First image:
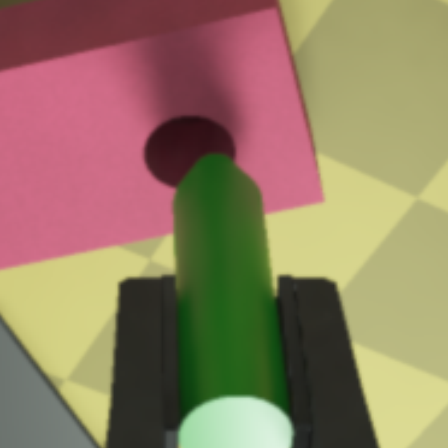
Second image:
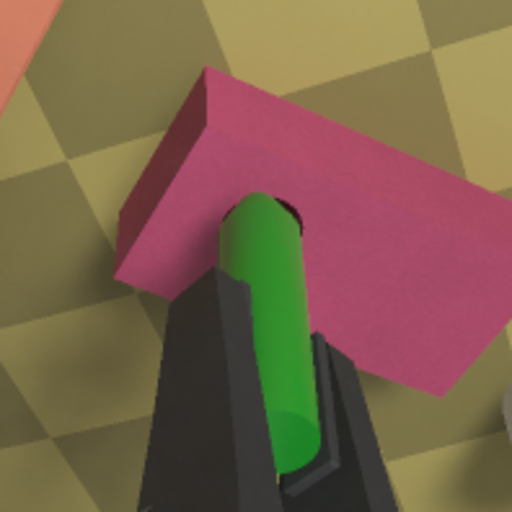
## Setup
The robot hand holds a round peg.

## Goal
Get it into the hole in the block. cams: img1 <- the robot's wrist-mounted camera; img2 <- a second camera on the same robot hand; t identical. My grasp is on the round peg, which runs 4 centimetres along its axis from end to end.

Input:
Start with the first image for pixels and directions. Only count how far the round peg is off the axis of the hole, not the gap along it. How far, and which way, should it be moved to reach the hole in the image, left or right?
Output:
2.9 mm left

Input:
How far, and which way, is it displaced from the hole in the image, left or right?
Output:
2.9 mm right

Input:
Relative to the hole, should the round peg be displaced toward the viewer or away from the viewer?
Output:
Toward the viewer

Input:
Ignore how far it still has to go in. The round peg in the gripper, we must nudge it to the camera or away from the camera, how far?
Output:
To the camera, 2.5 mm.
